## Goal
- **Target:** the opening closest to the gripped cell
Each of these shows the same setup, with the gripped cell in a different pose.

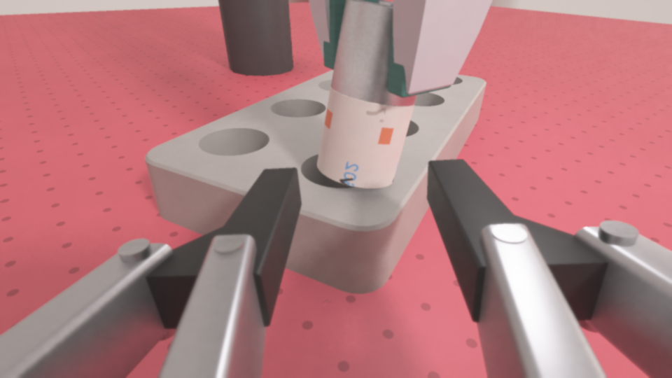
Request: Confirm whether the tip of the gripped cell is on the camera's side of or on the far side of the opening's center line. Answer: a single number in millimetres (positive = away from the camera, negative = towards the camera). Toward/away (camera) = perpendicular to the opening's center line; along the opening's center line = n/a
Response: -6.3
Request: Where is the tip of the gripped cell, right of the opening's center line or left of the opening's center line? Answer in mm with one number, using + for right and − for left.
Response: +5.2
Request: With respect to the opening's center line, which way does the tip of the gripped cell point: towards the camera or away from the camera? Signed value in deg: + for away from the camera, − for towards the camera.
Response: -6
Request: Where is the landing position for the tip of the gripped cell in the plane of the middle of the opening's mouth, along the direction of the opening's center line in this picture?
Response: [354, 177]

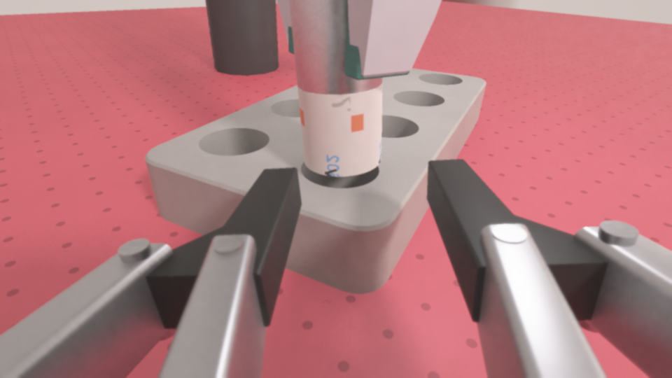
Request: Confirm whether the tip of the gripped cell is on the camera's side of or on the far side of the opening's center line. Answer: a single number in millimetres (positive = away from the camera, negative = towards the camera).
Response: -2.2
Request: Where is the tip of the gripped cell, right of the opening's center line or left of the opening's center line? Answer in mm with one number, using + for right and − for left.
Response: +0.8
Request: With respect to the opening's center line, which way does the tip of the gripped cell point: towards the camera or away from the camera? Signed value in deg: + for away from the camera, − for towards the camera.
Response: -1
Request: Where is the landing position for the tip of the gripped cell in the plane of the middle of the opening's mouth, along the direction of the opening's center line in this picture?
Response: [342, 171]

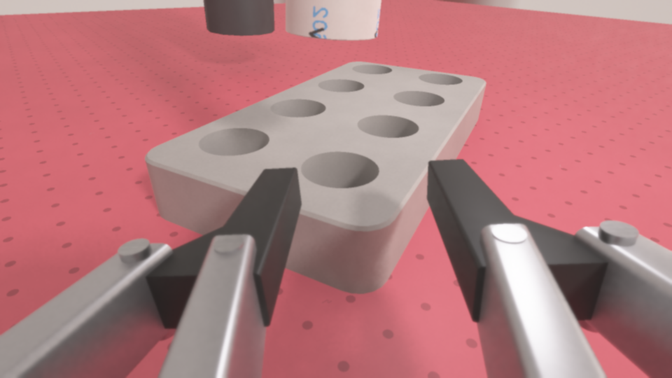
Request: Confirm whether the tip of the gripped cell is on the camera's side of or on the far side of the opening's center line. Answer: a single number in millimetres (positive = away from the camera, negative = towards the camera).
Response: -2.6
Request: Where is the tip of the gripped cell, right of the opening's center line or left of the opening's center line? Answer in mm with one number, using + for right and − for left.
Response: -3.7
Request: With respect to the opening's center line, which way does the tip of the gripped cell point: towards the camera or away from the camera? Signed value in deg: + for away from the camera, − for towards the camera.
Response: -2
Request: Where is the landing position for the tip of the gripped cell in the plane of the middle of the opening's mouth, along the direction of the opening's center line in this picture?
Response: [329, 171]

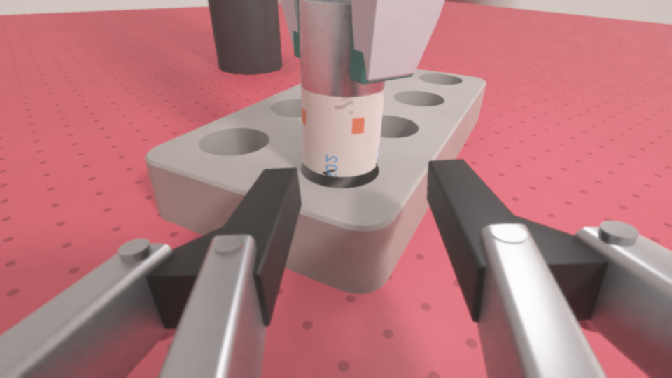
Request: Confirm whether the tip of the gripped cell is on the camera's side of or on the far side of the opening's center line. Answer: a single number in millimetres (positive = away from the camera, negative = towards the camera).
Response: 0.0
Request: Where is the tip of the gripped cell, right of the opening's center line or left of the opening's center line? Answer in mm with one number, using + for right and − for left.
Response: 0.0
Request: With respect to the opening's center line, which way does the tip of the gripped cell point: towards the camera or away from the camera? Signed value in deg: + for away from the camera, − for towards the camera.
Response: 0
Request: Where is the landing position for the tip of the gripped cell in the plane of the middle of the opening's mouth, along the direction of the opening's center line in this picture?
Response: [340, 168]

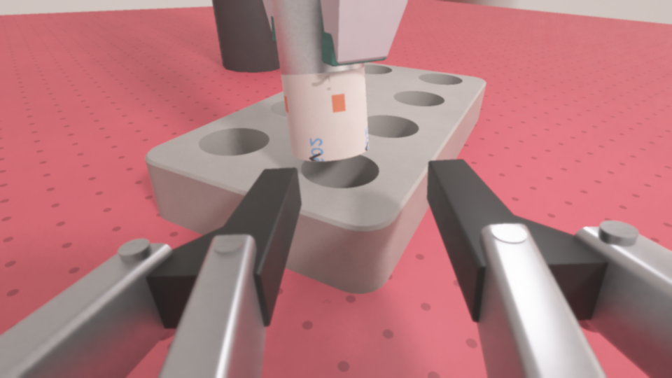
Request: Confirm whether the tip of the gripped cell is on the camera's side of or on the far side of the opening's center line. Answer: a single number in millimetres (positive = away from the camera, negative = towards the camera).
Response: -1.9
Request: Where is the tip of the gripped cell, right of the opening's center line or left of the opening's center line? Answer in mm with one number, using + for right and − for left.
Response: -3.5
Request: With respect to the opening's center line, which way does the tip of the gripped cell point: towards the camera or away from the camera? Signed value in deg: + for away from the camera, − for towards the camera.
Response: -10
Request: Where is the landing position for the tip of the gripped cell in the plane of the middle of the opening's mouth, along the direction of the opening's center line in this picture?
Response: [329, 170]

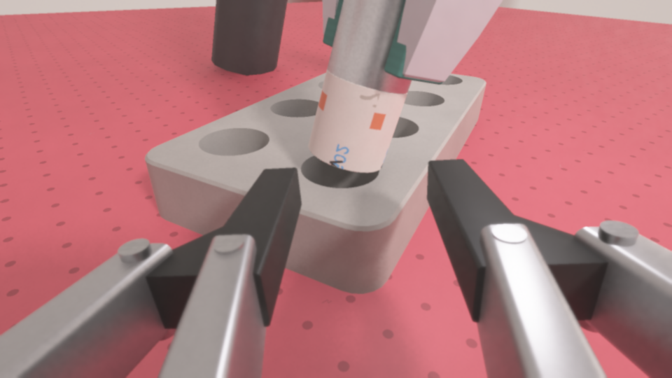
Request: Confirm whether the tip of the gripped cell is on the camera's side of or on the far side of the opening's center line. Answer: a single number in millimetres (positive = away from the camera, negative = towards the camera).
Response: -1.5
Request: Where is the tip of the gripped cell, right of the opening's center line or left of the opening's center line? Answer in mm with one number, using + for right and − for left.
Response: +1.7
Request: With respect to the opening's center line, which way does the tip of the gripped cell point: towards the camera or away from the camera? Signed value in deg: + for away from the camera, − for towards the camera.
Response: -5
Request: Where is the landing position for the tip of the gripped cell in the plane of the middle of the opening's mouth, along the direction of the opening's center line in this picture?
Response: [344, 170]

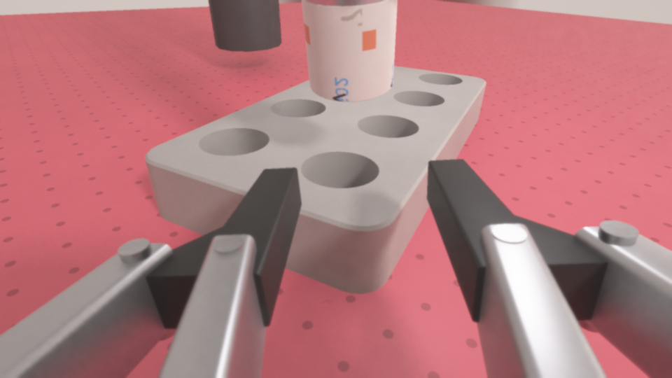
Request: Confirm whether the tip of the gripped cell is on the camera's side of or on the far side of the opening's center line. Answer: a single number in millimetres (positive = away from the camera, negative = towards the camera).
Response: +1.6
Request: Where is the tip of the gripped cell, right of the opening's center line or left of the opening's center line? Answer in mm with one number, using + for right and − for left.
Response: +2.6
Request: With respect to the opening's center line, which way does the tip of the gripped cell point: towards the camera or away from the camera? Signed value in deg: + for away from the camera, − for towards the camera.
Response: +10
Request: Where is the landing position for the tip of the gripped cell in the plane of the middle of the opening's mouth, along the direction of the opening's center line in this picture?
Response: [347, 166]

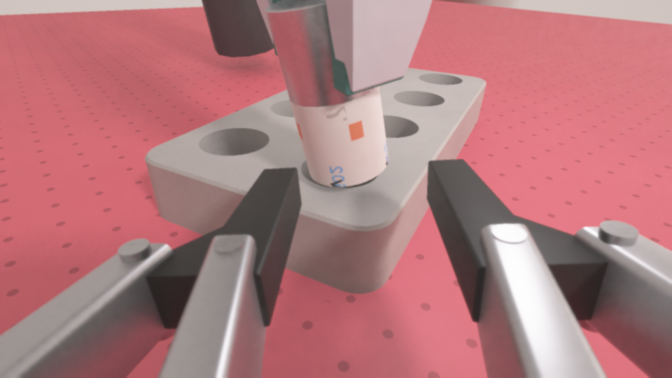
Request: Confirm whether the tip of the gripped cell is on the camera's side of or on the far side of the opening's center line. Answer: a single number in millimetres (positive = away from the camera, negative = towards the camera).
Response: -7.8
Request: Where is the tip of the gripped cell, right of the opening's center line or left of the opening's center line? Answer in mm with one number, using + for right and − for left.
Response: +2.9
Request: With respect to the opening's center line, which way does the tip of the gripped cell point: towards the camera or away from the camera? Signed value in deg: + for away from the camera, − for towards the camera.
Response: +4
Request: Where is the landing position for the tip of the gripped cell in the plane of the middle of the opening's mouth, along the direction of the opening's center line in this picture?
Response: [348, 179]
